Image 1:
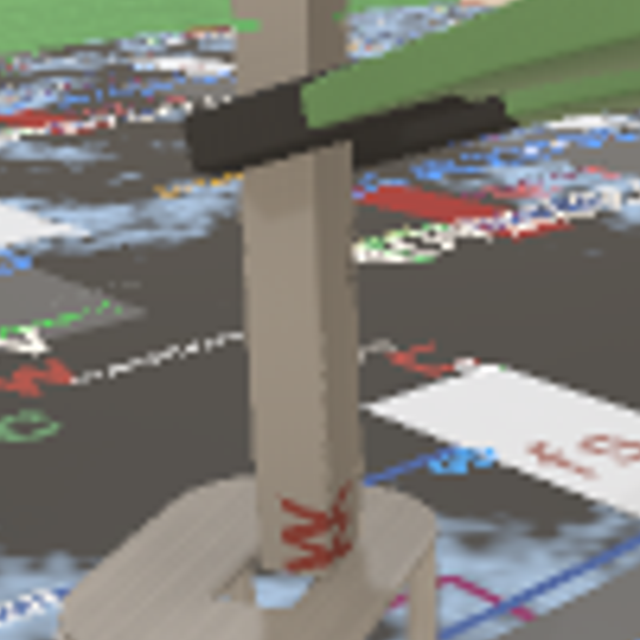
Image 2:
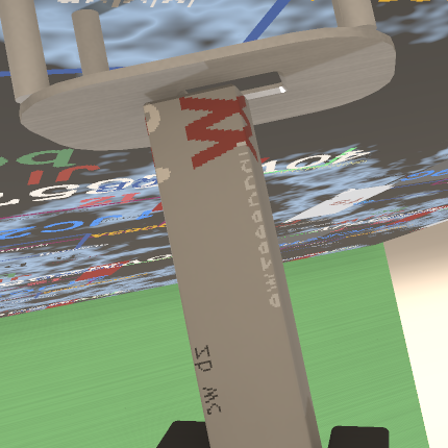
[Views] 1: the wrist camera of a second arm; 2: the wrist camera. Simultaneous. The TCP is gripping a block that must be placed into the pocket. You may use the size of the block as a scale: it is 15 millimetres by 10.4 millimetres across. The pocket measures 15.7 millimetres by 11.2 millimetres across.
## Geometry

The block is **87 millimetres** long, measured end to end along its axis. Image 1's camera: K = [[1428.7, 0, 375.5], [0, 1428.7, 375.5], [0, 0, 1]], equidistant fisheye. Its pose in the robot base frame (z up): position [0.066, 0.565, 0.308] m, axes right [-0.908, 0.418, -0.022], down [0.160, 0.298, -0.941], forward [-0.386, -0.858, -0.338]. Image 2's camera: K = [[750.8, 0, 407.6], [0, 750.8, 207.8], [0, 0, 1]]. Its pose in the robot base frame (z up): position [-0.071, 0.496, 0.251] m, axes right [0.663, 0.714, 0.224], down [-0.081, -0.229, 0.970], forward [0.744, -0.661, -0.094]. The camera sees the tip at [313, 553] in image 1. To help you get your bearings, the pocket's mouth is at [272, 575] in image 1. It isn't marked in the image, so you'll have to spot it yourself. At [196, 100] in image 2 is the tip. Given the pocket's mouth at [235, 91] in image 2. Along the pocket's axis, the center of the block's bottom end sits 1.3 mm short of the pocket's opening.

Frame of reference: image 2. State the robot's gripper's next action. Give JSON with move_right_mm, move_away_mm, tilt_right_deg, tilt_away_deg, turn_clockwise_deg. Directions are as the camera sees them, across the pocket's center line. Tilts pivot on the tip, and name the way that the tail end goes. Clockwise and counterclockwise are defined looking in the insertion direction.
{"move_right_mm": 6.4, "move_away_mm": 2.9, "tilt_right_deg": 0, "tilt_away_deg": 0, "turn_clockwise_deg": 2}
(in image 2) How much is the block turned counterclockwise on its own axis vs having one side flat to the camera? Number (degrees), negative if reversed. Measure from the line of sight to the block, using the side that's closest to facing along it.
12
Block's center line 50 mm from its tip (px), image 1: [299, 213]
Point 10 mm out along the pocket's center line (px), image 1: [268, 512]
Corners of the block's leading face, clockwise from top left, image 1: [300, 529], [359, 537], [326, 579], [265, 570]
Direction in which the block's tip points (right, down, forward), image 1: [0.02, 0.94, 0.34]
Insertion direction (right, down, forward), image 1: [0.02, 0.94, 0.34]
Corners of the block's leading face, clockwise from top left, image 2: [145, 102], [231, 83], [244, 98], [164, 115]
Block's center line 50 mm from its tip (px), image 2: [259, 404]
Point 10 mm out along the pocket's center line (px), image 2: [247, 148]
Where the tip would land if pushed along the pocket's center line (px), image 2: [195, 93]
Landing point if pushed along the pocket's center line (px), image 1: [313, 561]
